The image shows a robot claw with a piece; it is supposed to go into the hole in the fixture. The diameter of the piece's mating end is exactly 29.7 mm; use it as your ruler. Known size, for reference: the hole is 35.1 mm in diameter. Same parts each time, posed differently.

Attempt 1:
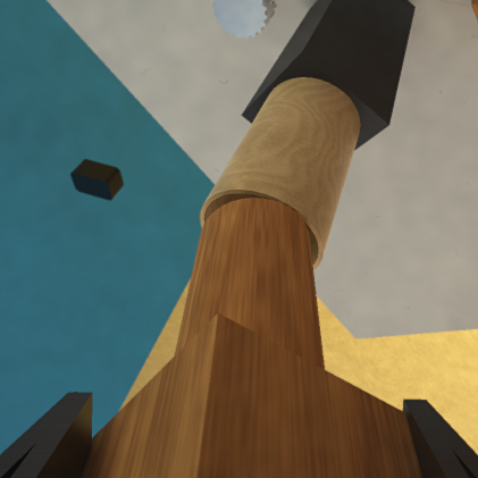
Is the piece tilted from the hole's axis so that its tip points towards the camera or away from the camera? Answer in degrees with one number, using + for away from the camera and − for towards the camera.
+18

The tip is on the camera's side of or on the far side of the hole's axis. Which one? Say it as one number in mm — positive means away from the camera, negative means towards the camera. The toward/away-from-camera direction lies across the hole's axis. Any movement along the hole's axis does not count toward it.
-5.5
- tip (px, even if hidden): (255, 239)

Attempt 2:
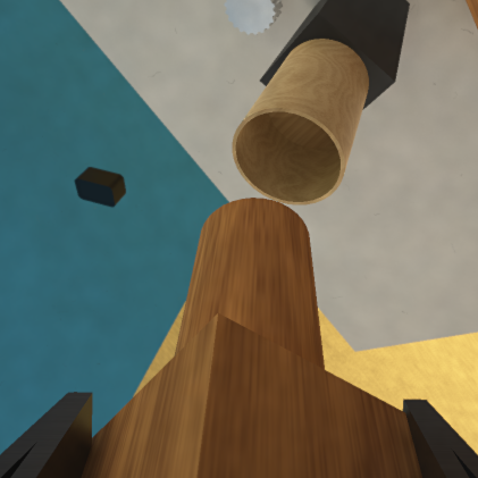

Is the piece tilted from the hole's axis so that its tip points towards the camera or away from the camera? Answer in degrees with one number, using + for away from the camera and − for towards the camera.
+12

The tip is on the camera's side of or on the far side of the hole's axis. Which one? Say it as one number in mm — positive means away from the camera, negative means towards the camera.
+4.9
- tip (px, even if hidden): (255, 239)

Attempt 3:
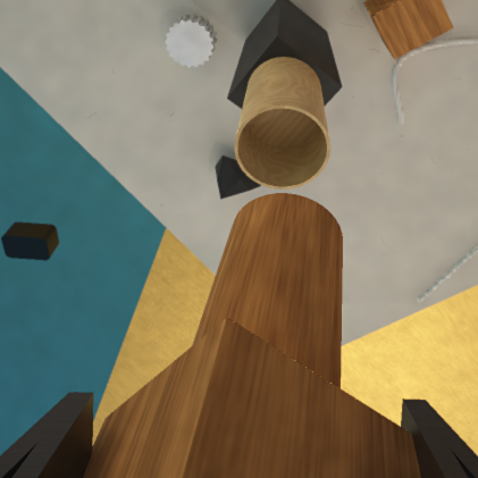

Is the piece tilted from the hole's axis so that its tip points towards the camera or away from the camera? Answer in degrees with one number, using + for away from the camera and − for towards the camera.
-2

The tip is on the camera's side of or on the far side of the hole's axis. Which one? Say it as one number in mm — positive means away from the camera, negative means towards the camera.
-7.0

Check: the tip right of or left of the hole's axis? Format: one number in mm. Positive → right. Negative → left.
+2.2
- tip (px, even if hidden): (287, 234)
